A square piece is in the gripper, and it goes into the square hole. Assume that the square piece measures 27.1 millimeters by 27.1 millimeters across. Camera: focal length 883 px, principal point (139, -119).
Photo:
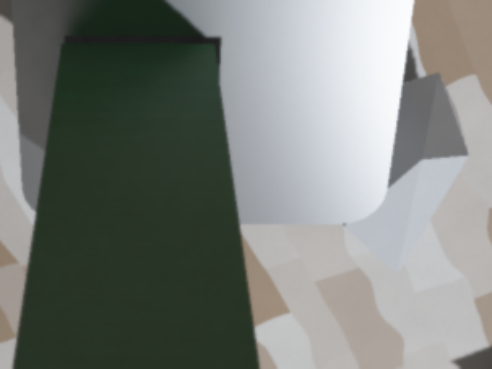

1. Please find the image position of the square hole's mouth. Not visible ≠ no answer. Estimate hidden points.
(142, 101)
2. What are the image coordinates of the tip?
(137, 106)
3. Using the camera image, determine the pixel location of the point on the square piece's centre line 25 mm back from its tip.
(137, 204)
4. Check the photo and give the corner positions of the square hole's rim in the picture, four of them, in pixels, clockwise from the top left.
(64, 35), (221, 36), (215, 163), (68, 162)
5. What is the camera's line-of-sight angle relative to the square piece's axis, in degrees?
36 degrees
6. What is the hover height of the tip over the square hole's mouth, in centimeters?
0.0 cm
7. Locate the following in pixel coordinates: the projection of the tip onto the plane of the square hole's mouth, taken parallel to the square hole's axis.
(137, 106)
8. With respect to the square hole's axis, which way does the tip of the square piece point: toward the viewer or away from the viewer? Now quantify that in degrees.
0 degrees
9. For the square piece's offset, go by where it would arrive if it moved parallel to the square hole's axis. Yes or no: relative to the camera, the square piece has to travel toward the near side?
Yes
